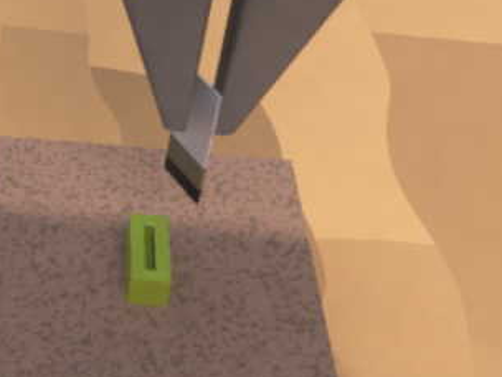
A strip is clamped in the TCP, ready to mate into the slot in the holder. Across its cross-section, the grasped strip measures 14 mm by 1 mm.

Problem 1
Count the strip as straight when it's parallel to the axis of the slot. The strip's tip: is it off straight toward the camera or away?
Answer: Toward, by 2°.
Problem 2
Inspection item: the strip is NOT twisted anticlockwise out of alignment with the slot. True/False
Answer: False
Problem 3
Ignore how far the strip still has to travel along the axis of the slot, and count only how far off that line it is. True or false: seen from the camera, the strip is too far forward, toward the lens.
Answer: False
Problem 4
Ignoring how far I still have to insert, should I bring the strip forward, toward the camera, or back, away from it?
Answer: I should bring it forward.
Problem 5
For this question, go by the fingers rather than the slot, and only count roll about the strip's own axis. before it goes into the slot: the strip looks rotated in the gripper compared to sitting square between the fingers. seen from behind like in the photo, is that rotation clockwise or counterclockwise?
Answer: counterclockwise
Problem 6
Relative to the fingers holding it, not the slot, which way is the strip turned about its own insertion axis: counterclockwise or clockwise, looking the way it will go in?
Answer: Counterclockwise
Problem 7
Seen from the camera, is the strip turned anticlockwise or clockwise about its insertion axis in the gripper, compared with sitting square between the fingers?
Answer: Anticlockwise
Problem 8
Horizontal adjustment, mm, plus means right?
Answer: -4.2 mm
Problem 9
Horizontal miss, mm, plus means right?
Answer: 4.2 mm
